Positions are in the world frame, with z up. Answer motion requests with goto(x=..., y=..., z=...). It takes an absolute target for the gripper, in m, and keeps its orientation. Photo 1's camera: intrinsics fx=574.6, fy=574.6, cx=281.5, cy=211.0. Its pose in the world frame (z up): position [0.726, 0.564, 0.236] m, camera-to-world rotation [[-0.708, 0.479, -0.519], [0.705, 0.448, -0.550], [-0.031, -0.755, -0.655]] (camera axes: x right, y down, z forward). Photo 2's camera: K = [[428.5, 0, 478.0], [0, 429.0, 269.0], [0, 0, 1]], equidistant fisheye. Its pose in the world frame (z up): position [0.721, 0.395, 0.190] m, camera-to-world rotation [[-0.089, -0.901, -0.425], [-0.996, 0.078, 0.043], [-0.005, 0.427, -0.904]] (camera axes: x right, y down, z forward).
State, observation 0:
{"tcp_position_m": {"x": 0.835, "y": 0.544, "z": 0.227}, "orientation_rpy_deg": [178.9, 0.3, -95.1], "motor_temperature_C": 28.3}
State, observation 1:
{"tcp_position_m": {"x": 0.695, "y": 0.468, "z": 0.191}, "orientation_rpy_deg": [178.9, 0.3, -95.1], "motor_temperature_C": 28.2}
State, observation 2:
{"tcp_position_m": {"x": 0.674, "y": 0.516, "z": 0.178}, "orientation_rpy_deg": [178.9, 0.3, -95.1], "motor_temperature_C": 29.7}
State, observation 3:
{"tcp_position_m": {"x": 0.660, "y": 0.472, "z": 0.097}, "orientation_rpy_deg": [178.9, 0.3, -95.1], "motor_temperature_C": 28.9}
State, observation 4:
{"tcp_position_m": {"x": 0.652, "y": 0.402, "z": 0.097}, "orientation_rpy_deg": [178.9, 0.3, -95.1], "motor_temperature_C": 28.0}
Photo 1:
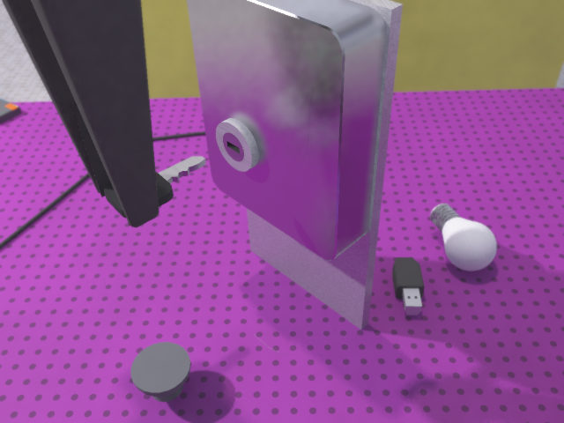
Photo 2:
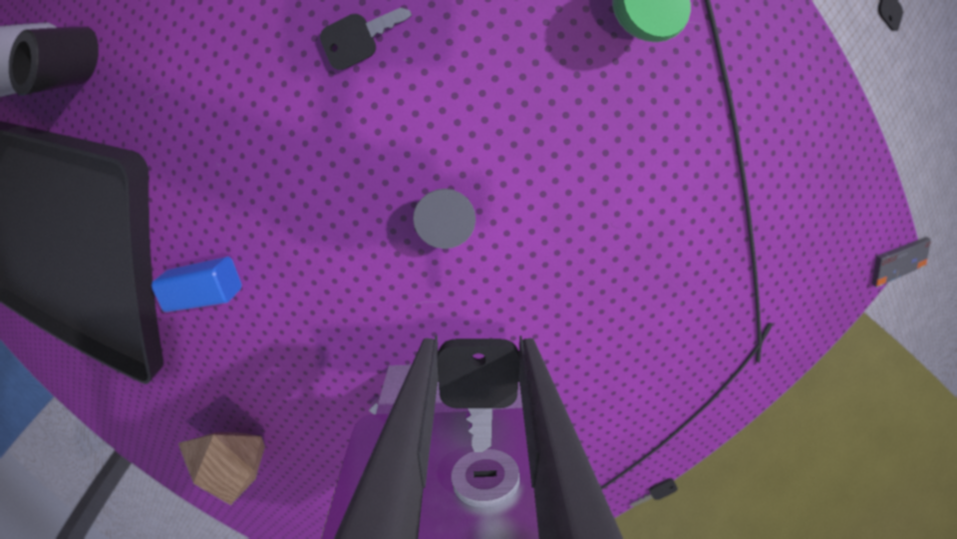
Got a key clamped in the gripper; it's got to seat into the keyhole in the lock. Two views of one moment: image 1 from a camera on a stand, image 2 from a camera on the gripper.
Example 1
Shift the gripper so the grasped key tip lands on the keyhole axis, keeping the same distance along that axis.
goto(x=0.652, y=0.401, z=0.095)
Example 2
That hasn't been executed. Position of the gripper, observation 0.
{"x": 0.835, "y": 0.544, "z": 0.227}
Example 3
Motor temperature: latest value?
28.0 C
